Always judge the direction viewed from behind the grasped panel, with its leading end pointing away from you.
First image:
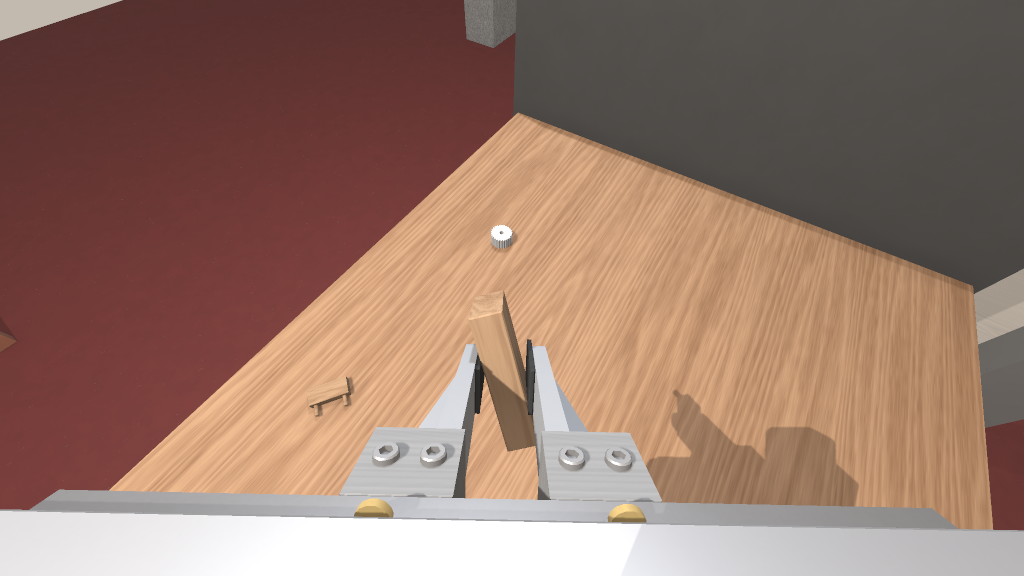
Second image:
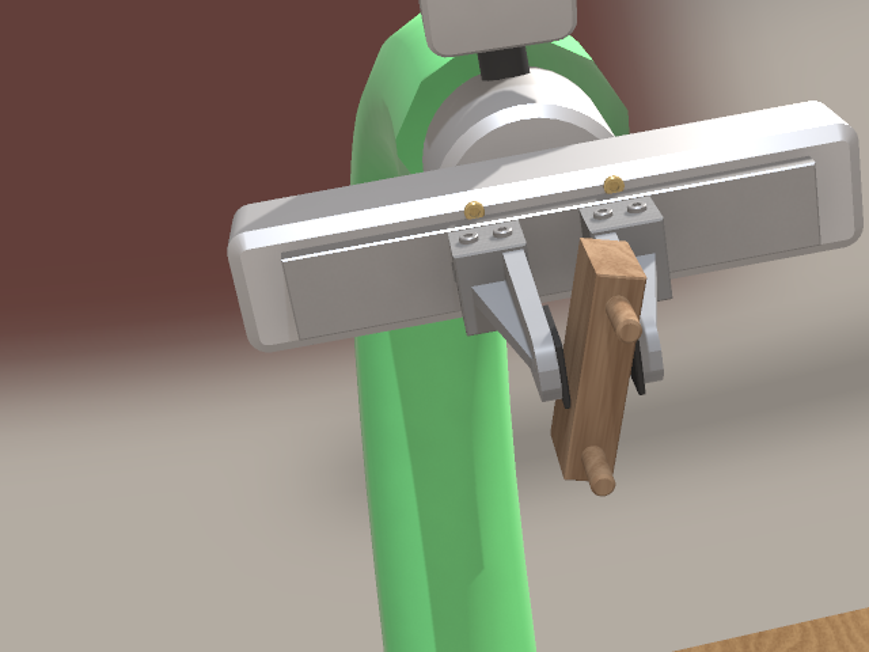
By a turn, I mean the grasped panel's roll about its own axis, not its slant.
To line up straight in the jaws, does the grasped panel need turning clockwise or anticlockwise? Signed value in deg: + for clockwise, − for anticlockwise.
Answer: +16
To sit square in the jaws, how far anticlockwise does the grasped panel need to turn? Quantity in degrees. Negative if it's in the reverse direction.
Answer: -16
